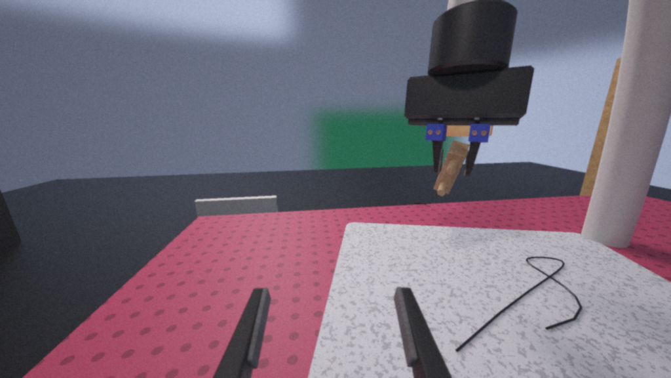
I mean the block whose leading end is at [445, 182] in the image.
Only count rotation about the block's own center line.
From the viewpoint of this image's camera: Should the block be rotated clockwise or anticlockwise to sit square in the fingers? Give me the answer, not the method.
anticlockwise
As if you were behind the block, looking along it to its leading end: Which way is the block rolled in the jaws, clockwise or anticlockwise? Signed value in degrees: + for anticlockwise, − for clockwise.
16
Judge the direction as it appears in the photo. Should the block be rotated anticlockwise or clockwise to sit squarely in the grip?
anticlockwise
